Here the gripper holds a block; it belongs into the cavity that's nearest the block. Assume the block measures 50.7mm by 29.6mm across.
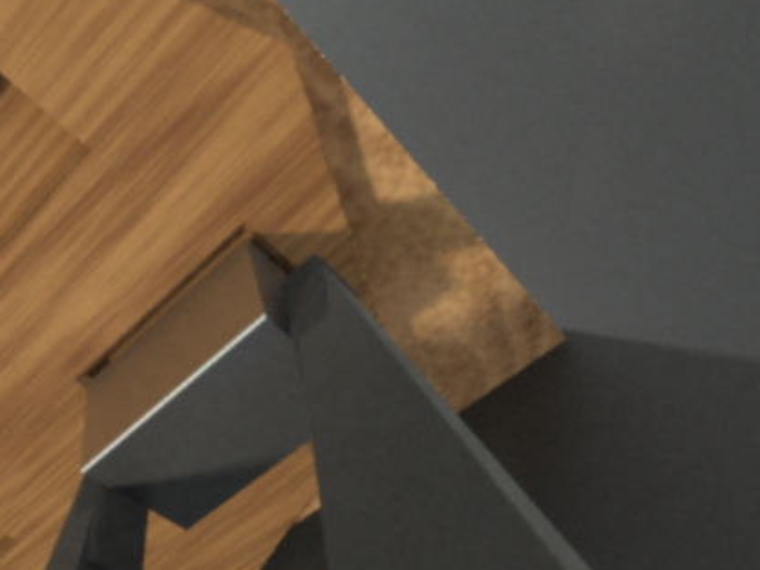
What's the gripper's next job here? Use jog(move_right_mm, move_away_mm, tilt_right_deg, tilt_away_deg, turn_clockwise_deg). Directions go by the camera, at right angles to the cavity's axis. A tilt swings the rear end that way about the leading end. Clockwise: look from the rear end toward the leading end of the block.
jog(0.0, 0.2, 0, 0, 0)
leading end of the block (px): (209,350)
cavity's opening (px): (209,347)
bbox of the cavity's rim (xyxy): [85, 232, 336, 440]
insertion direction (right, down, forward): [-0.10, -0.62, 0.78]
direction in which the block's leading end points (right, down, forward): [-0.09, -0.62, 0.78]
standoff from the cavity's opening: 1.3 mm
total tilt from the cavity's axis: 0°
